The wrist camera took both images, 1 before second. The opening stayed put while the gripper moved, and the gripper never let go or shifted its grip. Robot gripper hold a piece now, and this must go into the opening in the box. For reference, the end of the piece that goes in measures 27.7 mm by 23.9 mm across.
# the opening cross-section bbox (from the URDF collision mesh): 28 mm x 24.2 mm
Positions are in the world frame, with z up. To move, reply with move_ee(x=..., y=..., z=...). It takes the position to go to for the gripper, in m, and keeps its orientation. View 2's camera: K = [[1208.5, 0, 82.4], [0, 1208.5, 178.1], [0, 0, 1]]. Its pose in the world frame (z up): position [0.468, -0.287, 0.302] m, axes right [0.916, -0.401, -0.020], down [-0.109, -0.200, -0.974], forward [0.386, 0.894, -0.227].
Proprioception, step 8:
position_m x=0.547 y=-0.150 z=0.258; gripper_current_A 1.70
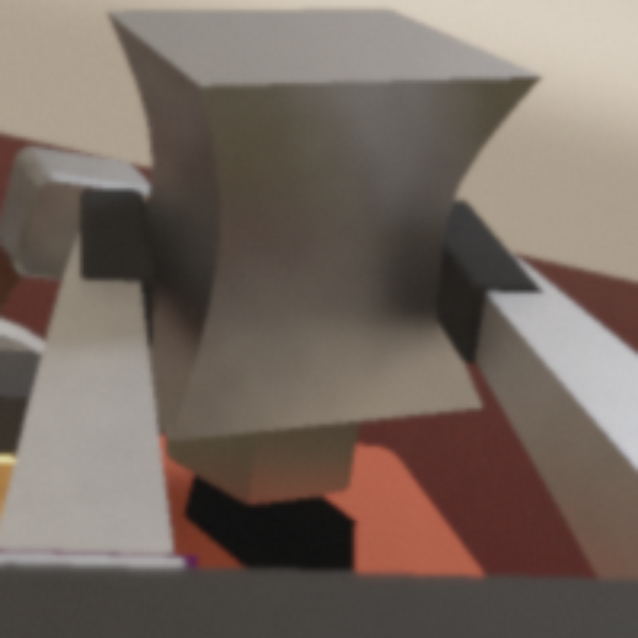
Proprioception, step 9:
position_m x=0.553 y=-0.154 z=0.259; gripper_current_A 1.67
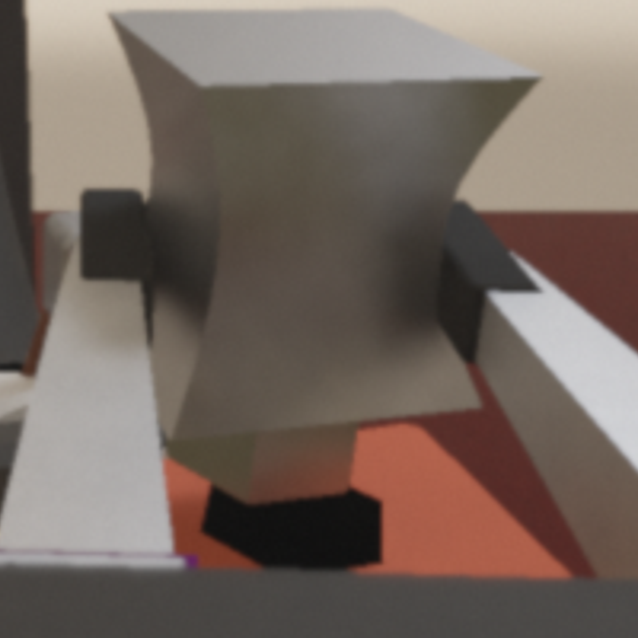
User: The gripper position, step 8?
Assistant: x=0.547 y=-0.150 z=0.258
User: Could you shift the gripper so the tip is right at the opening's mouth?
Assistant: move_ee(x=0.558, y=-0.155, z=0.248)
